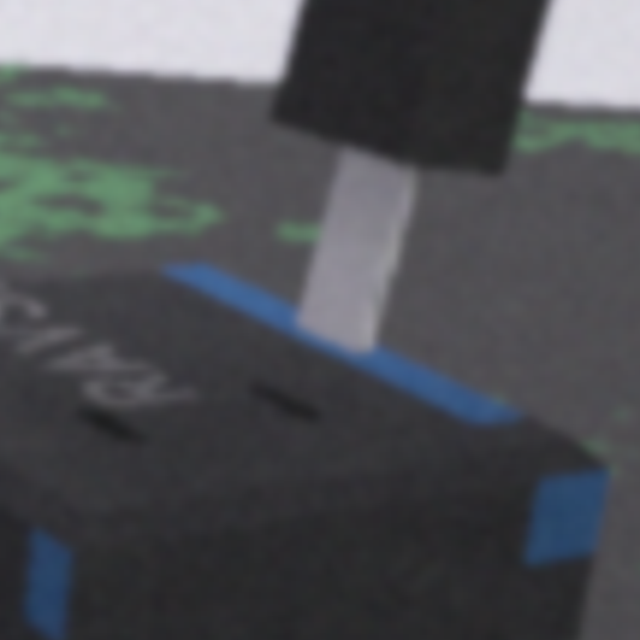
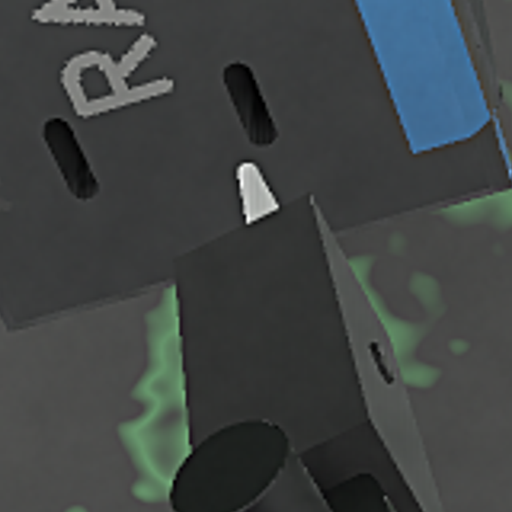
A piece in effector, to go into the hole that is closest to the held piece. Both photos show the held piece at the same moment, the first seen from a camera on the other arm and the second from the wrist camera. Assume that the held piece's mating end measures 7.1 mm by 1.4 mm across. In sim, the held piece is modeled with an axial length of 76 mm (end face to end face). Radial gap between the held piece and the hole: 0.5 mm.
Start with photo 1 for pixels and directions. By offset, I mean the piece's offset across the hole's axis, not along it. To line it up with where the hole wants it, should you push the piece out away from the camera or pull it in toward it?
Push out
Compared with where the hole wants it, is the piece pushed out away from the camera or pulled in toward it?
Pulled in
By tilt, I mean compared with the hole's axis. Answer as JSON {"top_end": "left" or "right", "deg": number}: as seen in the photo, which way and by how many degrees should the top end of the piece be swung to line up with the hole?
{"top_end": "left", "deg": 7}
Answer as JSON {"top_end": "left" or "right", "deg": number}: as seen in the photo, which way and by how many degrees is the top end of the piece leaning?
{"top_end": "right", "deg": 7}
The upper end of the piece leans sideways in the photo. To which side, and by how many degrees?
Right, 7°
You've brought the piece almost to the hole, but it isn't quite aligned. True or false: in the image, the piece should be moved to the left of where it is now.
True
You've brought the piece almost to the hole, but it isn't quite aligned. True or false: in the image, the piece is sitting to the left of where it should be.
False
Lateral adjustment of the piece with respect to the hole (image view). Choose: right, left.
Left
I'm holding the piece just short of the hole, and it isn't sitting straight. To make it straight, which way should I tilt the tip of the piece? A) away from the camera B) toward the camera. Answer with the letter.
A
